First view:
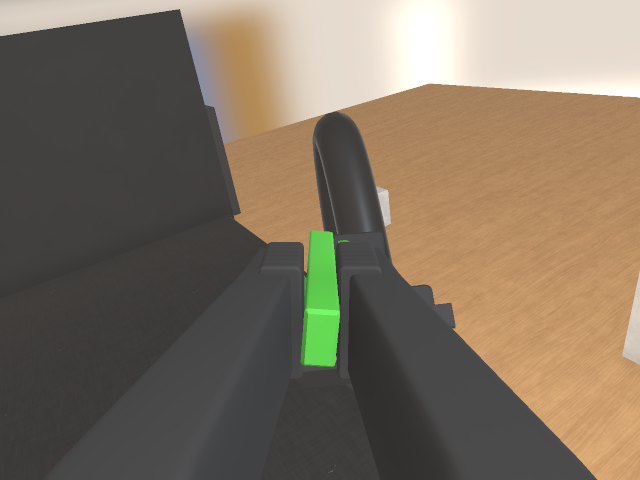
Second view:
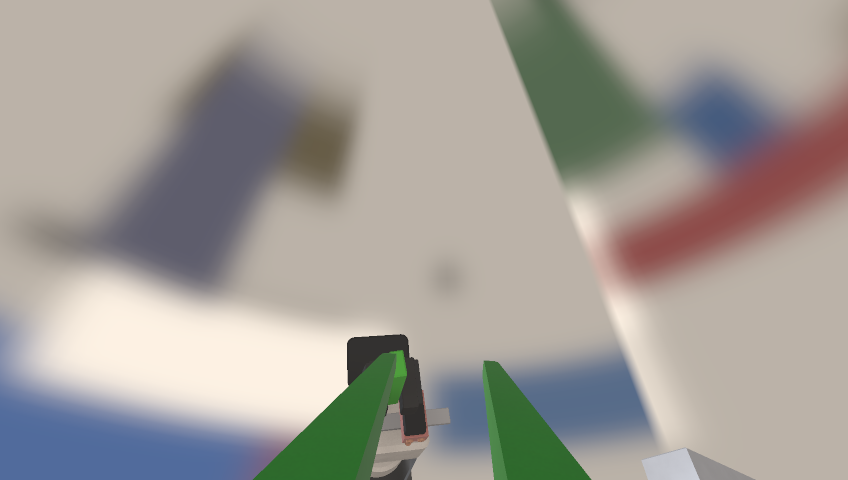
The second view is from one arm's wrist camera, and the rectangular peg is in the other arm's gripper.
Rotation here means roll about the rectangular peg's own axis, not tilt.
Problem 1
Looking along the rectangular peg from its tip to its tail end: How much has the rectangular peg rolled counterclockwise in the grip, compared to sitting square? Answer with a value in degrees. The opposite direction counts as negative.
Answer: 4
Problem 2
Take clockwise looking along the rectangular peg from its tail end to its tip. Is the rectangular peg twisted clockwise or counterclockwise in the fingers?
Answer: Clockwise
